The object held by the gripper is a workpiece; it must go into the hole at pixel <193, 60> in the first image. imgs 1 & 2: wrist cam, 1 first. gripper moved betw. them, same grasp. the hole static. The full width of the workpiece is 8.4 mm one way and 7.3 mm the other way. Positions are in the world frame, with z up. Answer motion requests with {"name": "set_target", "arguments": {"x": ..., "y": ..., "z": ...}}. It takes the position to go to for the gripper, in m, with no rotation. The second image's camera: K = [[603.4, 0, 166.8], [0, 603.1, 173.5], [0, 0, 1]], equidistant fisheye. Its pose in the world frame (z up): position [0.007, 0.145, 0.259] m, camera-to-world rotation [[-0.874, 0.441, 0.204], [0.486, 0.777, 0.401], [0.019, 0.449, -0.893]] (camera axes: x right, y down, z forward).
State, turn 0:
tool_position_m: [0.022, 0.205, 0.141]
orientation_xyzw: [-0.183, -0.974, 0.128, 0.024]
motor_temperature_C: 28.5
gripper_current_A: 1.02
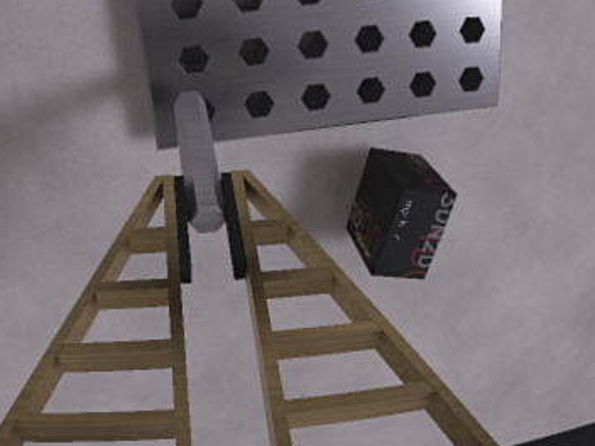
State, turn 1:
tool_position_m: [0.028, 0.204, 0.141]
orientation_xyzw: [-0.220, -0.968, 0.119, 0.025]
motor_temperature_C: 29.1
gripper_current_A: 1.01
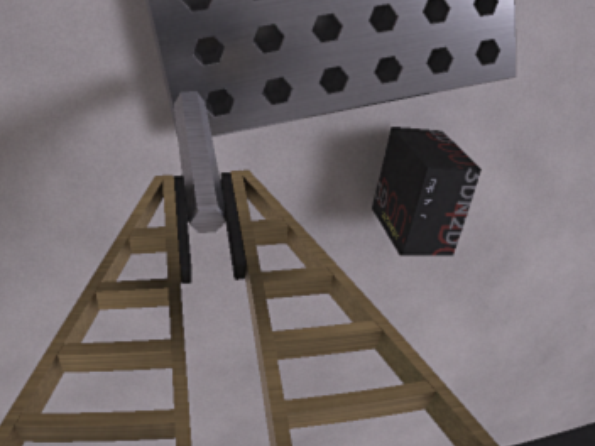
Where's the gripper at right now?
[0.028, 0.204, 0.141]
